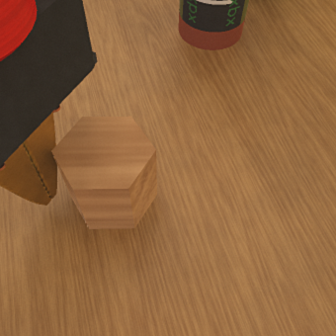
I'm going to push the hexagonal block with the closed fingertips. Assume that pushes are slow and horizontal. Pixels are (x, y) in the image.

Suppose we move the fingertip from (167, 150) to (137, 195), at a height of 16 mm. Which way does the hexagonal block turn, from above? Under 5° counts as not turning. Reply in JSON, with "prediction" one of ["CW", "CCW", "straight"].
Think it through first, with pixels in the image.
In the image, it goes mostly down.
The center of mass is at (109, 174). Projected to the push's height, it's at (110, 179).
The push's line passes right of the center of mass.
Pushing down, right of the center of mass, turns it clockwise.
Answer: {"prediction": "CW"}
